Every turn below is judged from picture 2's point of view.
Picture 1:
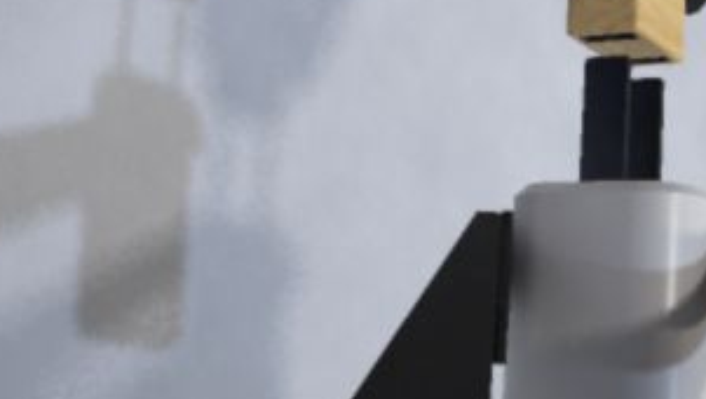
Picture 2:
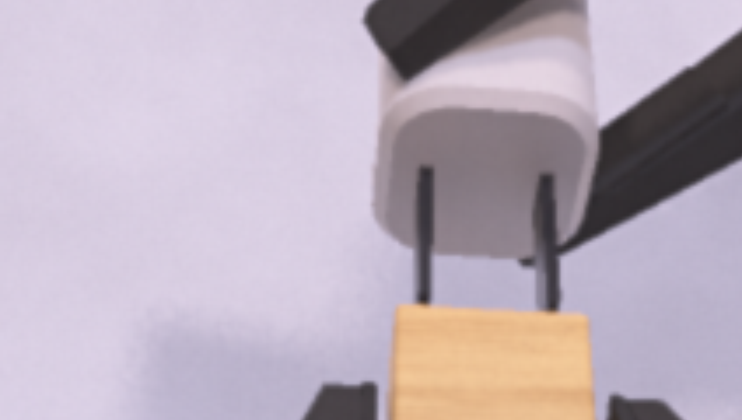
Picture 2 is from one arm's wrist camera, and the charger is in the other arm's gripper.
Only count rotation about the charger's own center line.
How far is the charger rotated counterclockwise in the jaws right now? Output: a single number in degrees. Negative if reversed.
-29
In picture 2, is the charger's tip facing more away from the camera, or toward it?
toward
